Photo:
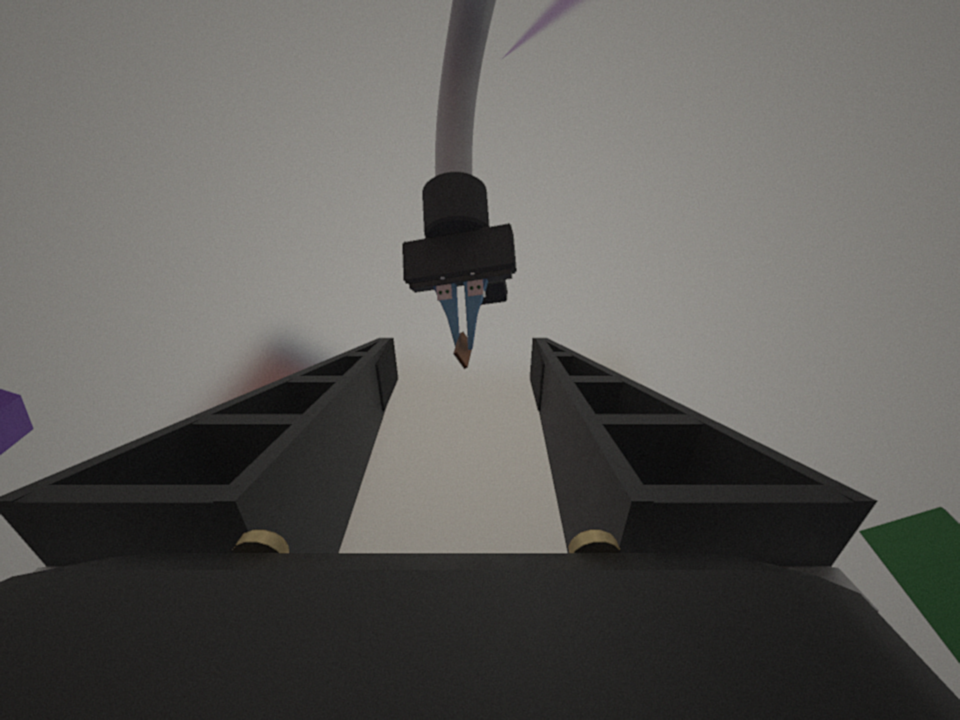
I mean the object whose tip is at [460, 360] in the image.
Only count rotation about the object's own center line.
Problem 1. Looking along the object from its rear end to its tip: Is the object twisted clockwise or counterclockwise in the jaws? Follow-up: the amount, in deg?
21 deg clockwise
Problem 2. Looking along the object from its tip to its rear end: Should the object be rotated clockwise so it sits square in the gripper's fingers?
yes
